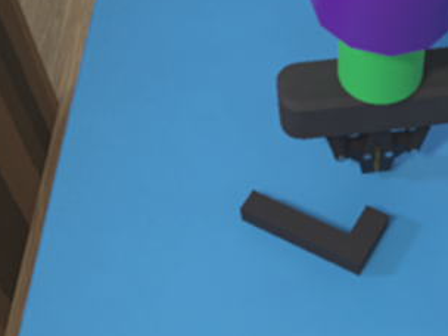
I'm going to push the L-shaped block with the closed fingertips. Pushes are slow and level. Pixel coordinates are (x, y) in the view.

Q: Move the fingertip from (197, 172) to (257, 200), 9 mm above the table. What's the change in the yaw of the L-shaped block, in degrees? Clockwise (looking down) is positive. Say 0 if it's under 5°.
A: 0

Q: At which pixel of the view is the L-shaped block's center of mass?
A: (319, 231)

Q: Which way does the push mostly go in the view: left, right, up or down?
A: right
